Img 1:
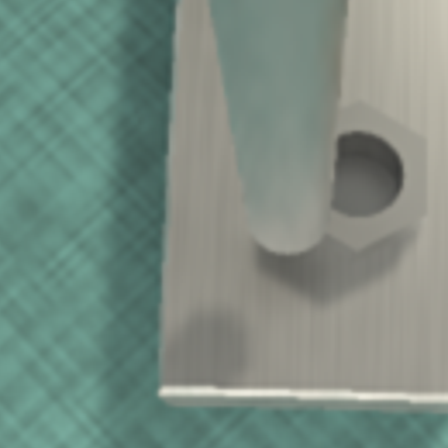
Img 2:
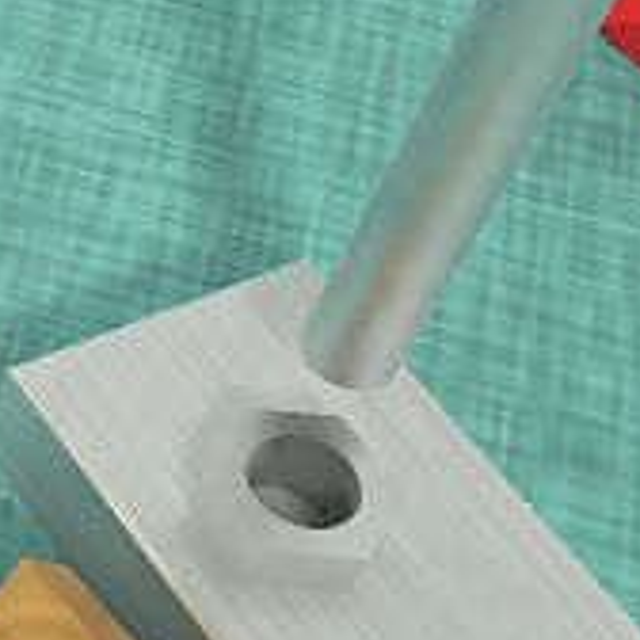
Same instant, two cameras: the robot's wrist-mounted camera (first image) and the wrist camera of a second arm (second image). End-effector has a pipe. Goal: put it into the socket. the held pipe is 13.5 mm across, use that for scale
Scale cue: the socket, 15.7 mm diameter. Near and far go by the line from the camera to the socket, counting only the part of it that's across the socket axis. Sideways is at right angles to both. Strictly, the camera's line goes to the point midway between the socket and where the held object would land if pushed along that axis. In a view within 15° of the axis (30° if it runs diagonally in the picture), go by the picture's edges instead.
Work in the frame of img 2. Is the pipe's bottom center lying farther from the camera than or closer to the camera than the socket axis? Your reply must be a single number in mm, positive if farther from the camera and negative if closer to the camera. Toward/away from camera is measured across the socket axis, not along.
15.5
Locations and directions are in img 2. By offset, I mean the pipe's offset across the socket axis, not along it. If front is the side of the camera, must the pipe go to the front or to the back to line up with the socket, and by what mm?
To the front, 15.5 mm.
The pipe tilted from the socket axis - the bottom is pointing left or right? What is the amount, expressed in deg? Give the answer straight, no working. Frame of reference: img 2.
left, 1°
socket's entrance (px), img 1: (358, 173)
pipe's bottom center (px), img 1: (288, 213)
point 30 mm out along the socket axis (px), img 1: (370, 115)
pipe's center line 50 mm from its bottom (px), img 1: (283, 103)
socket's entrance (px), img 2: (303, 481)
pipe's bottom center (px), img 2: (348, 351)
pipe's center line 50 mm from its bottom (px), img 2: (484, 105)
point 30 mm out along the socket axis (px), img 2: (373, 350)
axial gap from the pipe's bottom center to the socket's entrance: 10.9 mm
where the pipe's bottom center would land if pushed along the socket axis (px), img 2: (324, 397)
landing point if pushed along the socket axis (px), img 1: (288, 230)
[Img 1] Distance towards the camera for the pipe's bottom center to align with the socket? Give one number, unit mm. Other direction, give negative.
-11.5
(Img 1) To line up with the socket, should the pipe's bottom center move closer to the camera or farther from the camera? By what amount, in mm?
farther, 11.5 mm
